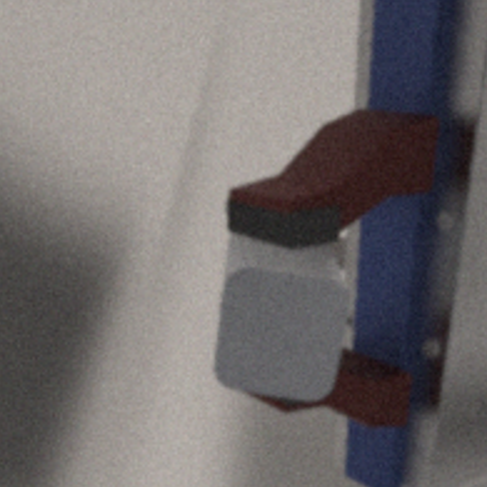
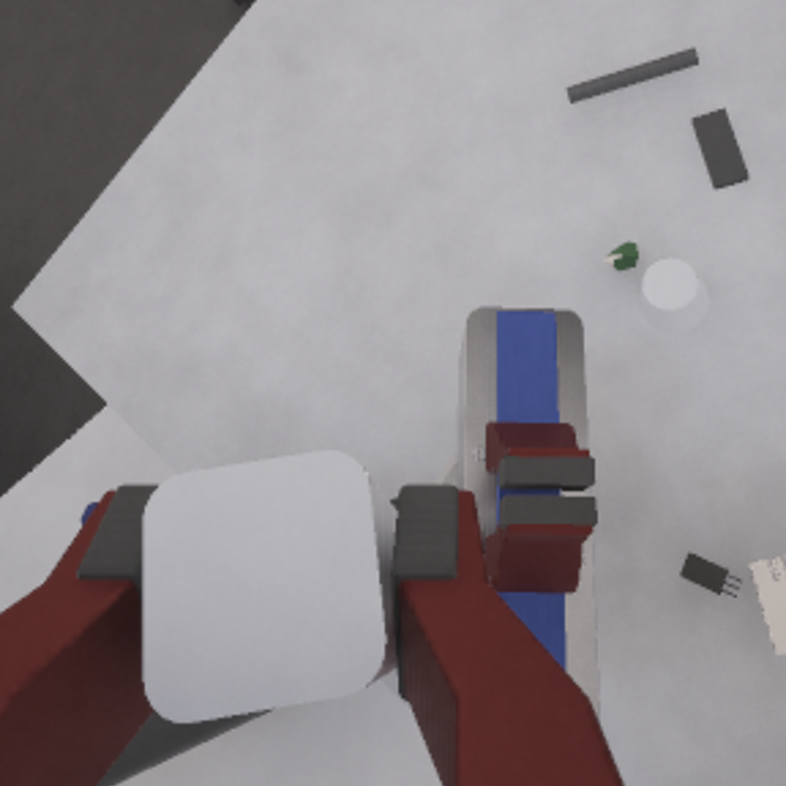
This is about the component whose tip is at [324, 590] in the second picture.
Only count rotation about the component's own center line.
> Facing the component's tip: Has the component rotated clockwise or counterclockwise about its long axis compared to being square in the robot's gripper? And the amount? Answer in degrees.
9° clockwise
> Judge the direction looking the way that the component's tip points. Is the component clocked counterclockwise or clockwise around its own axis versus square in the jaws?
Counterclockwise
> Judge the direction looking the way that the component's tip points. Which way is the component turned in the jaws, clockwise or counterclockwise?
Counterclockwise
